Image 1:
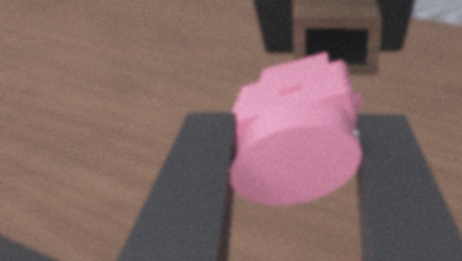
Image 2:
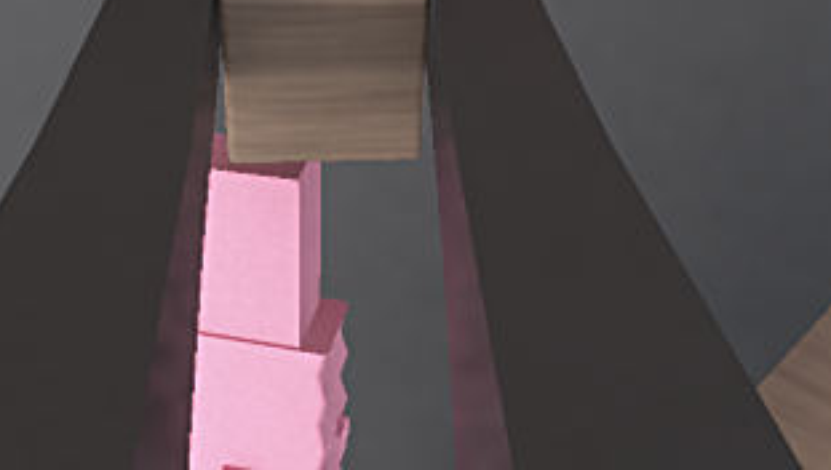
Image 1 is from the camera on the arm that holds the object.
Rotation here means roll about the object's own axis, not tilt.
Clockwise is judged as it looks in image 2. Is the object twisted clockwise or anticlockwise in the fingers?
Clockwise
